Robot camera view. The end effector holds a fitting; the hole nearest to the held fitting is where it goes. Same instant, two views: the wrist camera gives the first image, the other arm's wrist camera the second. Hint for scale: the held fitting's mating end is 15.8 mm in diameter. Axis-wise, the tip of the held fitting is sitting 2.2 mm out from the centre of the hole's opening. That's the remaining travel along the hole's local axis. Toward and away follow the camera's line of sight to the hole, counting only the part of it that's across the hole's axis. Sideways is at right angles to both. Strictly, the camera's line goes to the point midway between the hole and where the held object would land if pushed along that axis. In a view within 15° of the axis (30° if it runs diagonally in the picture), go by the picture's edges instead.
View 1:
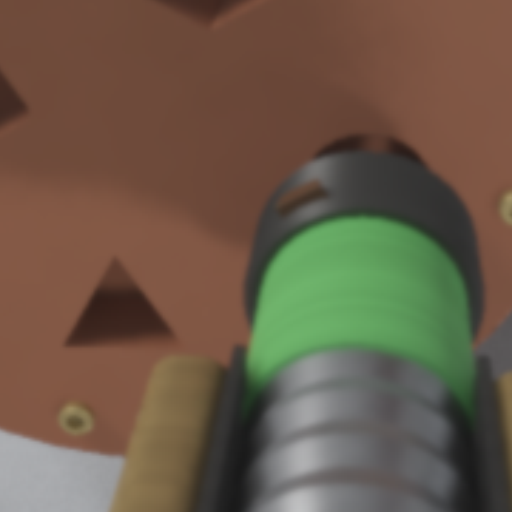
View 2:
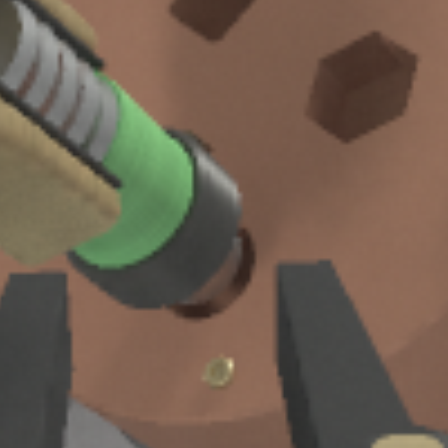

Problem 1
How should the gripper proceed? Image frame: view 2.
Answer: It's lined up and straight, so slide it straight in.
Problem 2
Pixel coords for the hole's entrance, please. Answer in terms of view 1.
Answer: [368, 194]
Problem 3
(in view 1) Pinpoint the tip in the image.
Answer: [367, 201]
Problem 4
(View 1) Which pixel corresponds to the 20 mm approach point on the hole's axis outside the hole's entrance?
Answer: [365, 283]
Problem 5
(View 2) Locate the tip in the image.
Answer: [201, 262]
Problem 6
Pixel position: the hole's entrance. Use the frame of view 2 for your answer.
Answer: [206, 269]
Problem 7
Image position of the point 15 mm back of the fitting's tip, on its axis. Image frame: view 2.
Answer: [155, 222]
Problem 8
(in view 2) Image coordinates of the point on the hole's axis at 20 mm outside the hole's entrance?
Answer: [143, 215]
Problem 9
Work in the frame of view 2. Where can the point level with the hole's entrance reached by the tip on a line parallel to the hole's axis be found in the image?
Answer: [207, 268]
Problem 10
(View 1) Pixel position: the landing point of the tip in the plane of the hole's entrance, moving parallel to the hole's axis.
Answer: [368, 193]
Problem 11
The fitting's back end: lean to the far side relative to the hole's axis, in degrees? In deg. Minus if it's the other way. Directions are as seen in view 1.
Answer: 0
